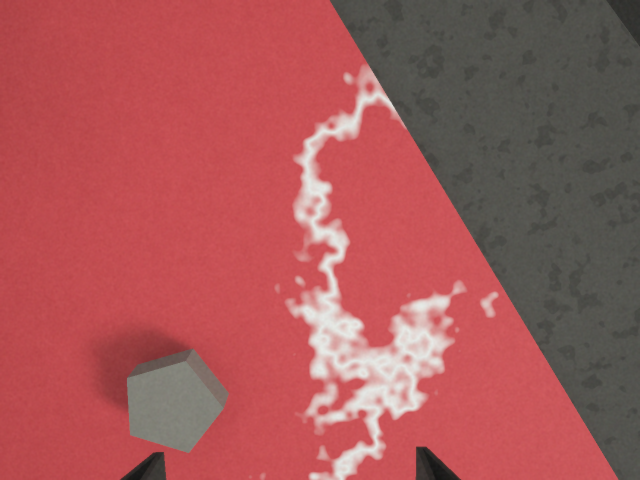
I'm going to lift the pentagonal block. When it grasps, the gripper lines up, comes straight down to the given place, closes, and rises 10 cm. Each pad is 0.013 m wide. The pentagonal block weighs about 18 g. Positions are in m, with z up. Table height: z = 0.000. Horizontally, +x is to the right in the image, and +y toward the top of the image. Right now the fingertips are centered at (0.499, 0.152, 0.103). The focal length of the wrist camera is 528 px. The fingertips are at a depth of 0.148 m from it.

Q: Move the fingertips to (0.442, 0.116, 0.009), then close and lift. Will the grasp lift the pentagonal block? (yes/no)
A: yes
